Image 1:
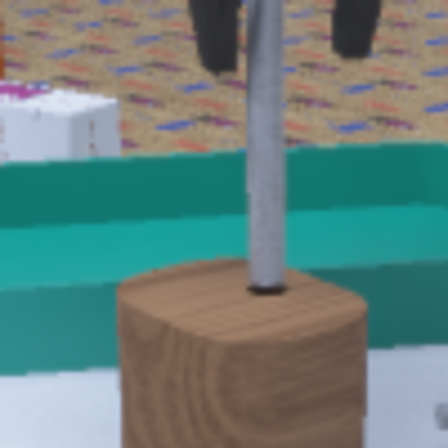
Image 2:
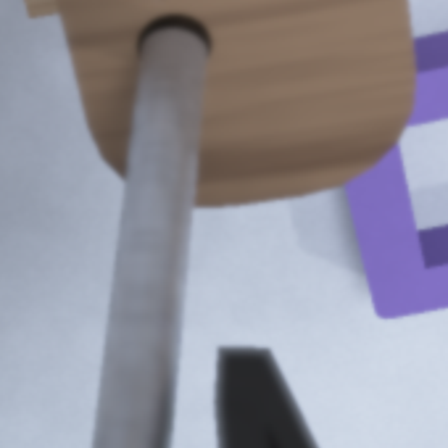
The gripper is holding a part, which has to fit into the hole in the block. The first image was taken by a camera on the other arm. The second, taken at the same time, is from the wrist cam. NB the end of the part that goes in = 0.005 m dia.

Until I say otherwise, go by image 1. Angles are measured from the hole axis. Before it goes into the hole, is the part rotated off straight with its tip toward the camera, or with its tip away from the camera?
It's rotated with its tip toward the camera.
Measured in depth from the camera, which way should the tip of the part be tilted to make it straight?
Away from the camera
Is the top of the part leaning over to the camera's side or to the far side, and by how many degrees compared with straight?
To the far side, 13 degrees.
